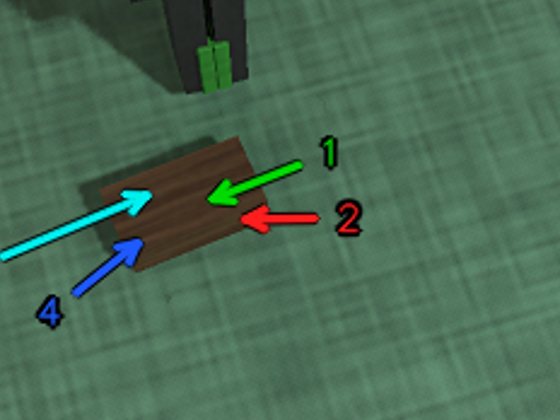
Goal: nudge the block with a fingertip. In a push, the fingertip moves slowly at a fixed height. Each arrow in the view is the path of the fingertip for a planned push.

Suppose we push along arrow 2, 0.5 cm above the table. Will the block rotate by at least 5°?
No.
